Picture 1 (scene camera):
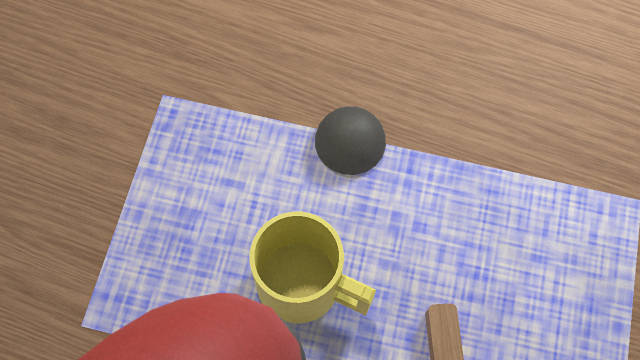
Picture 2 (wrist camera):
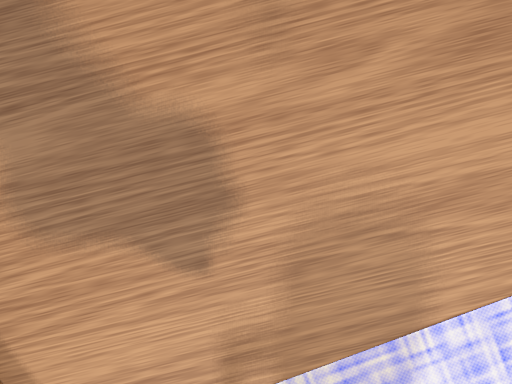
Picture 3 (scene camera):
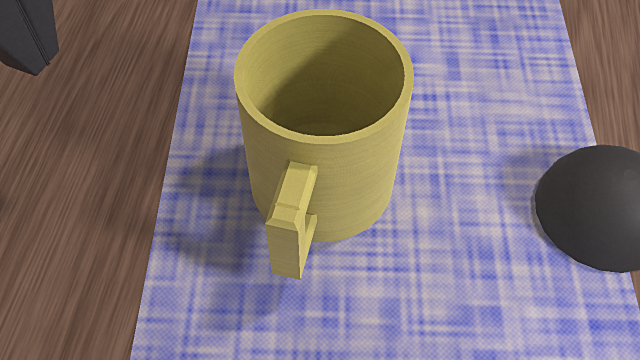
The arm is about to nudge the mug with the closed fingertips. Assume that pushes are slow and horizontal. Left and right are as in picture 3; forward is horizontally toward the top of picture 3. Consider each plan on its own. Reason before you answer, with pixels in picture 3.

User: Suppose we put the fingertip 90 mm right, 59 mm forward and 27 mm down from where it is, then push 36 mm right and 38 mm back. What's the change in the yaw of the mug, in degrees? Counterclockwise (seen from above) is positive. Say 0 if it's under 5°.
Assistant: Center of mass: (319, 149)
Path: (282, 7) to (363, 69)
Looking along the push, its line passes 34 mm left of the center of mass.
Pushing on the left turns it clockwise.
Answer: -34

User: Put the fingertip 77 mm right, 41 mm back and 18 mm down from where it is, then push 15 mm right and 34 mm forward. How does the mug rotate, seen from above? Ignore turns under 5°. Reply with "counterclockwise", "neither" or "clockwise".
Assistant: Center of mass: (319, 149)
Path: (236, 177) to (280, 104)
Looking along the push, its line passes 15 mm left of the center of mass.
Pushing on the left turns it clockwise.
Answer: clockwise
